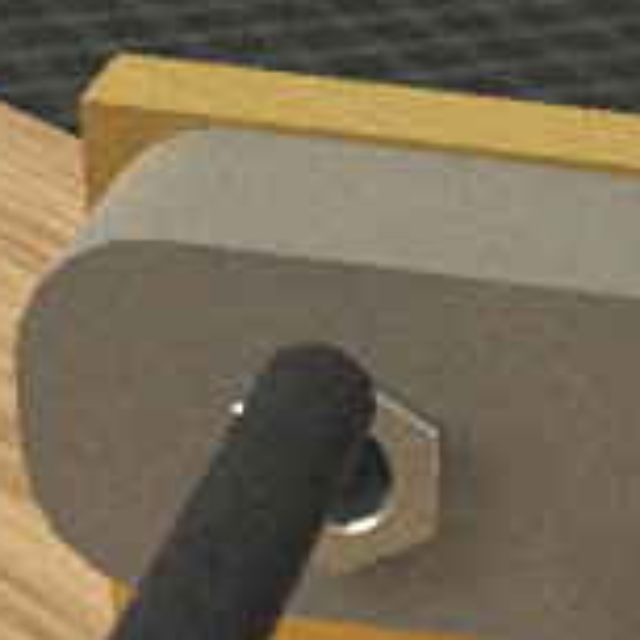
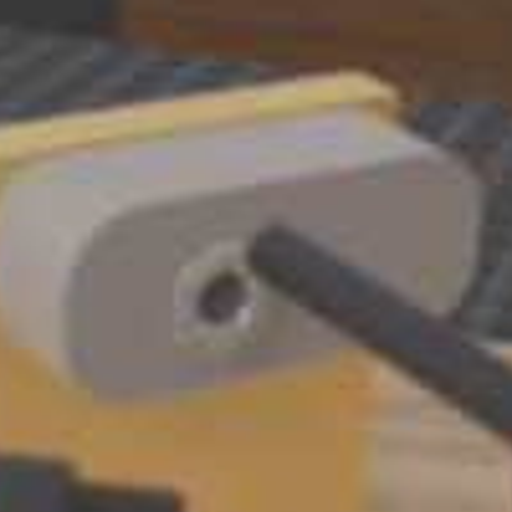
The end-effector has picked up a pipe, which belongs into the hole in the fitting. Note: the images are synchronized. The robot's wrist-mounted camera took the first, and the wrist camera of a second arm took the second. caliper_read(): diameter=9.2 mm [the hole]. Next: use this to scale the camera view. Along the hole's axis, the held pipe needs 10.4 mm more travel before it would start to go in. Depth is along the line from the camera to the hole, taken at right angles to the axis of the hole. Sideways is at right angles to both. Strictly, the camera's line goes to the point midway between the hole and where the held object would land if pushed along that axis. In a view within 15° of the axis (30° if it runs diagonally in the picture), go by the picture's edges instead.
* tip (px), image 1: [317, 399]
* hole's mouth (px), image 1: [335, 476]
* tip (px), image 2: [272, 252]
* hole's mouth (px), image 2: [224, 301]
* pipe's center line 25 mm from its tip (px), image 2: [373, 316]
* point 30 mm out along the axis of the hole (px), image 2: [343, 379]
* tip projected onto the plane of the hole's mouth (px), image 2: [232, 228]
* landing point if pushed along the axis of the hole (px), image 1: [344, 340]
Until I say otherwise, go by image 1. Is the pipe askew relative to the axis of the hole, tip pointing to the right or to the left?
right
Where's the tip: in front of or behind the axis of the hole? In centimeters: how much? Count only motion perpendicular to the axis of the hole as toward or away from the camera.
1.12 cm in front
